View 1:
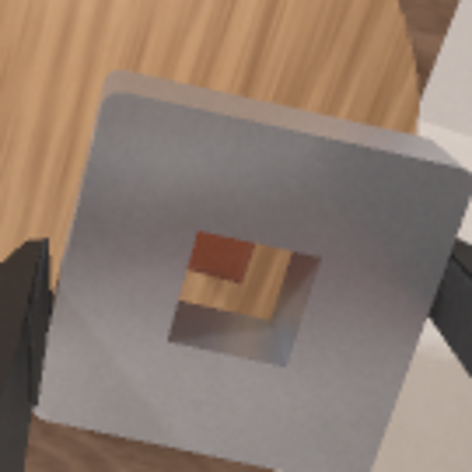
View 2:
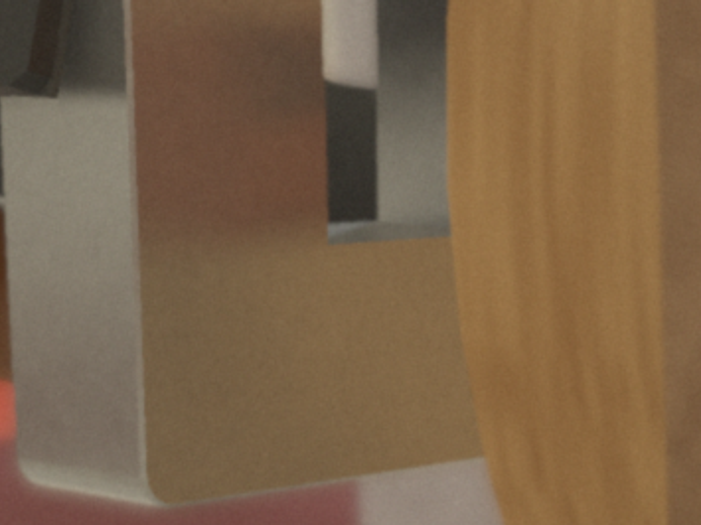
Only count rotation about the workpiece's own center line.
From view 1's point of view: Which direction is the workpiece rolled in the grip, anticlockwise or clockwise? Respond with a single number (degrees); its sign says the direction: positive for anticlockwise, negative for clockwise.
-15

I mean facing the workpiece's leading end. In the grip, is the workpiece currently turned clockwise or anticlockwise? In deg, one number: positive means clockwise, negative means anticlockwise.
-15

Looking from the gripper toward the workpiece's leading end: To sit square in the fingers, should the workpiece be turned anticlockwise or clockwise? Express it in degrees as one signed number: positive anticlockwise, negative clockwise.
+15
